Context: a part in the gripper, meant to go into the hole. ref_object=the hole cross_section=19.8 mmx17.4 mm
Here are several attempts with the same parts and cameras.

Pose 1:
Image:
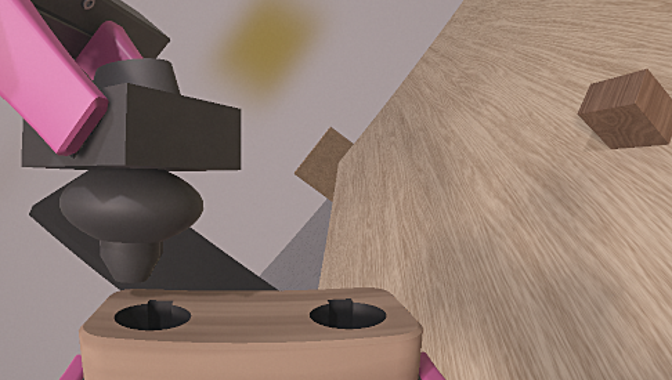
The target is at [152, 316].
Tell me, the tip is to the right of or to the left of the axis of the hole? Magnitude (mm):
5 mm left
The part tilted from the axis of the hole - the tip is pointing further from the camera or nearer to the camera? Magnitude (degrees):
5° nearer
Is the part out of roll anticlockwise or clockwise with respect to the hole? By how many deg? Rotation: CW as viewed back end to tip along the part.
33° clockwise
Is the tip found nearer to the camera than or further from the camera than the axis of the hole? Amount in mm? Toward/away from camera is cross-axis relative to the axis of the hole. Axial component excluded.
15 mm further
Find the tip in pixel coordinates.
[131, 279]
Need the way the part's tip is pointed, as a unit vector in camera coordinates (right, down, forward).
[0.01, 0.99, -0.12]

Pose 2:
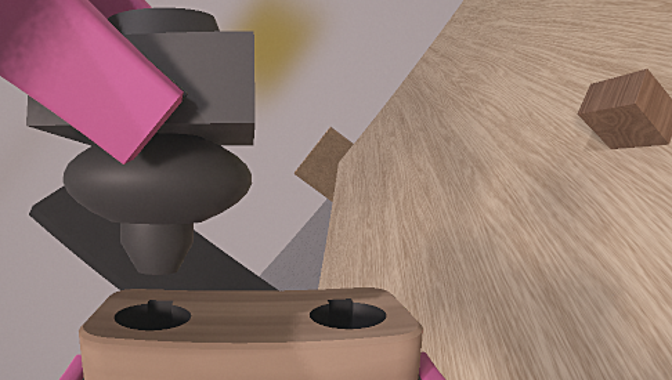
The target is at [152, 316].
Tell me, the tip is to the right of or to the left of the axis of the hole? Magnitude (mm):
2 mm right
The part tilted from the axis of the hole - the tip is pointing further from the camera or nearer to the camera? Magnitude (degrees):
6° nearer
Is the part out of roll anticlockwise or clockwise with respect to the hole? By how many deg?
0°
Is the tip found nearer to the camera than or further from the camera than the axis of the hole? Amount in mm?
6 mm nearer
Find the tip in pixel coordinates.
[157, 271]
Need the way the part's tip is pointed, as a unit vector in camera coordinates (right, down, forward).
[0.01, 0.99, -0.13]
